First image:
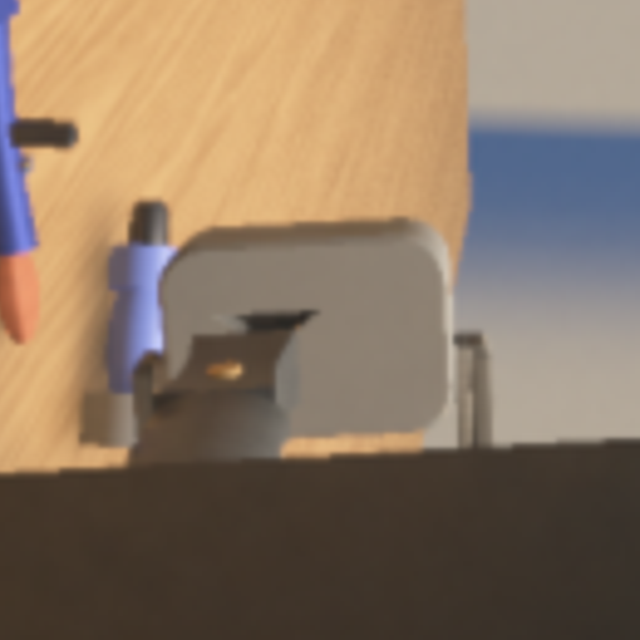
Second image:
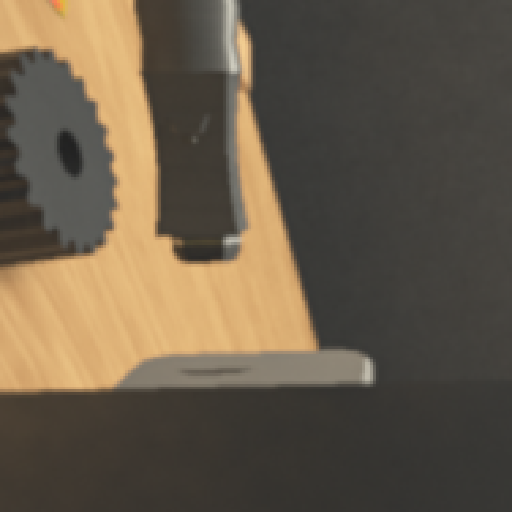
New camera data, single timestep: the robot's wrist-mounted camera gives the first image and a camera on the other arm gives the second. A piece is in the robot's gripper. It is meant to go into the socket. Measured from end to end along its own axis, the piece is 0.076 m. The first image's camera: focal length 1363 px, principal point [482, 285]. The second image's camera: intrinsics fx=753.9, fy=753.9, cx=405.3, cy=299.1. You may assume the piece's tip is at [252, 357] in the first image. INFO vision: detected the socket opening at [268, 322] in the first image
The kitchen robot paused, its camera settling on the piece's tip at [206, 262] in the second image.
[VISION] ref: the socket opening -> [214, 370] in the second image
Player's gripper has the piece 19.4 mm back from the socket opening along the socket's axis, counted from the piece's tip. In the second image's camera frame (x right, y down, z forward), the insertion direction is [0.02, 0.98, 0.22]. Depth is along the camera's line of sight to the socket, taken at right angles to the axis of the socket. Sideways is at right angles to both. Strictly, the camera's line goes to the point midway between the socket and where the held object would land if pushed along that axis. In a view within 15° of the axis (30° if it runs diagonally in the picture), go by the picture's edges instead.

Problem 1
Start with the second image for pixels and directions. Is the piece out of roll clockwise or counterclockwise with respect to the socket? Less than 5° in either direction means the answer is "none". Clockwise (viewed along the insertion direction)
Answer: none

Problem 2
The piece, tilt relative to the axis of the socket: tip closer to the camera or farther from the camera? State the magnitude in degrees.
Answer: 0°

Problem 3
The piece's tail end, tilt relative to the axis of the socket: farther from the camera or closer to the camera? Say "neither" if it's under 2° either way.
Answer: neither

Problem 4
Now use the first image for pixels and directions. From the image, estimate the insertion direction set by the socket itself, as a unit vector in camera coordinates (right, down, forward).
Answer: [-0.04, -0.22, 0.98]

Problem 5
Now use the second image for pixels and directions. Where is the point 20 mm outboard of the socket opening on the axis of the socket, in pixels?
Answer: [205, 259]

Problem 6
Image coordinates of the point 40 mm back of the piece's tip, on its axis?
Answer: [187, 16]

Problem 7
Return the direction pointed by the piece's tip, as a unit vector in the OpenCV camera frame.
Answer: [0.02, 0.98, 0.22]

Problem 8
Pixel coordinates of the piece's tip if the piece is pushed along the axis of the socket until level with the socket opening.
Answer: [214, 370]

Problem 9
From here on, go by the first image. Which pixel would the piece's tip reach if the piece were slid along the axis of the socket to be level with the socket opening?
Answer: [268, 322]

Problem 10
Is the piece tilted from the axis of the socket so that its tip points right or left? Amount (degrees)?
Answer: 0°

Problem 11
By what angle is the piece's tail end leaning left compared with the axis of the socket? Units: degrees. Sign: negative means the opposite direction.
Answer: 0
